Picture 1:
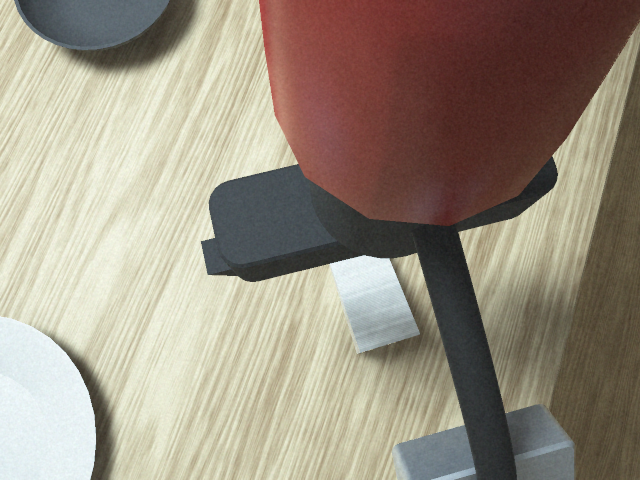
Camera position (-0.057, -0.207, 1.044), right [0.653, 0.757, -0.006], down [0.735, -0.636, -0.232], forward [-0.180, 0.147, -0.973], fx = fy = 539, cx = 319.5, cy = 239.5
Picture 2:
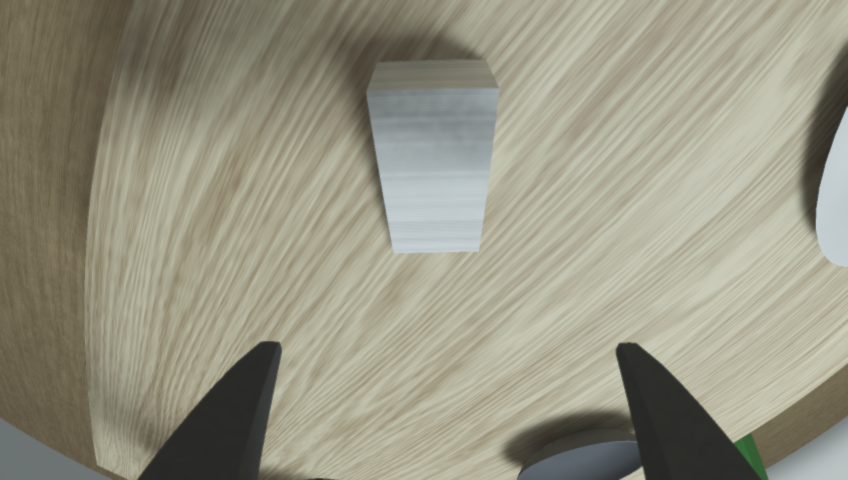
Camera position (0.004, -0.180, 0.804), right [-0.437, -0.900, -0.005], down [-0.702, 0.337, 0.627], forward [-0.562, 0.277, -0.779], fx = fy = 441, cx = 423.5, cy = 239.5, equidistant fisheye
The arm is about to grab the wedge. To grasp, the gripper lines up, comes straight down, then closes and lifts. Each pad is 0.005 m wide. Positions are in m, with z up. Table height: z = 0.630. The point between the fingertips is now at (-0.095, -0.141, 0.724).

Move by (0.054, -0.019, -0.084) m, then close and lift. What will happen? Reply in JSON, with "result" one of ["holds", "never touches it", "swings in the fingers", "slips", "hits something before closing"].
{"result": "holds"}

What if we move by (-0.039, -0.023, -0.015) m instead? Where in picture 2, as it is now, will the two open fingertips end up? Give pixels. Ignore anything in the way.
(407, 356) and (669, 348)

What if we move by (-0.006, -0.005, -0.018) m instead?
(313, 309) and (617, 310)

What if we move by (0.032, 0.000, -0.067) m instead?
(275, 157) and (548, 160)
